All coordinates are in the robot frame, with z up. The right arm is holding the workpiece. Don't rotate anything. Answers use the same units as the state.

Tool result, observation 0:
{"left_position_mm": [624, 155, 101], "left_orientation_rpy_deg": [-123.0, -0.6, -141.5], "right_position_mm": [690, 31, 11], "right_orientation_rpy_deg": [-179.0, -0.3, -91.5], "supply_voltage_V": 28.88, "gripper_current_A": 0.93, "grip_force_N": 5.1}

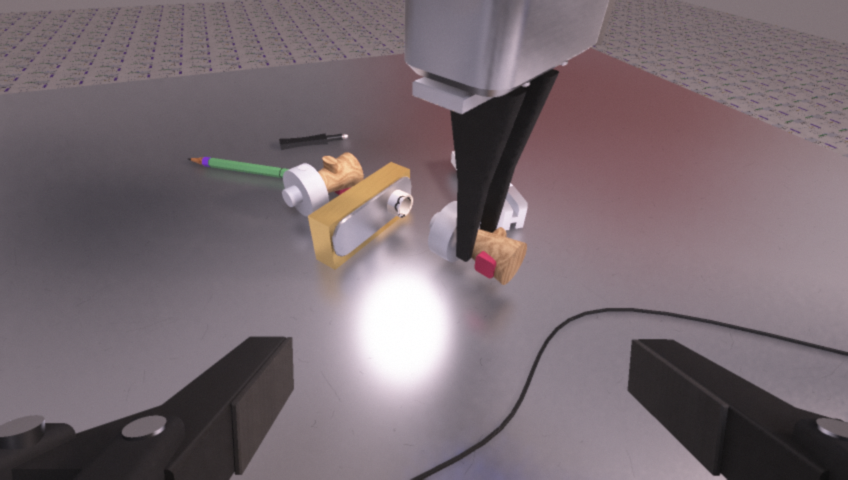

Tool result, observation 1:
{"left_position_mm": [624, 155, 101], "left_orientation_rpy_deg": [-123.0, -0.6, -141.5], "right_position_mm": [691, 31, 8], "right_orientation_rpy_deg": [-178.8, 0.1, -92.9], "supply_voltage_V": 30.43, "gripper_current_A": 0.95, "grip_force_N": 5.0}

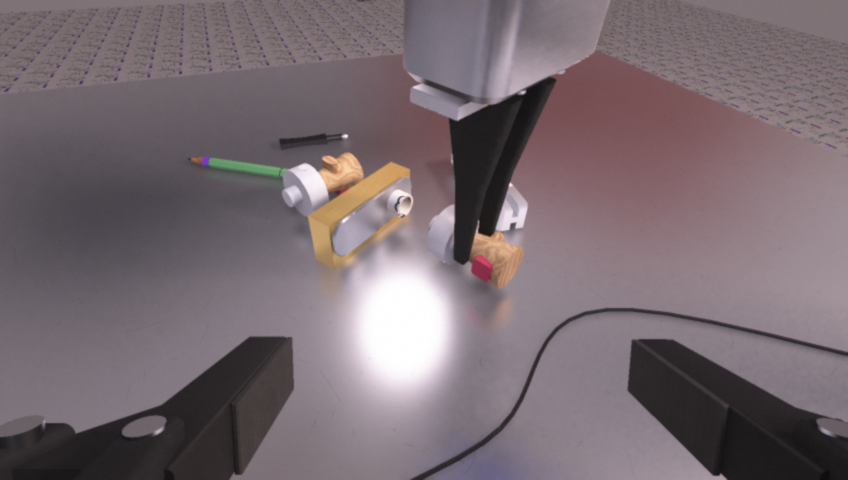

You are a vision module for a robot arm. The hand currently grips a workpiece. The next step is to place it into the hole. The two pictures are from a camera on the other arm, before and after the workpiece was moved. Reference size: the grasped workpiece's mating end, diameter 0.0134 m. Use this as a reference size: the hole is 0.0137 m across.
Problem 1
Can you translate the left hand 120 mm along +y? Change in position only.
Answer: [0, 120, 0]
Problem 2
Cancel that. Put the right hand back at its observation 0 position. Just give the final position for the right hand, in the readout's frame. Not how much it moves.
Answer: [690, 31, 11]
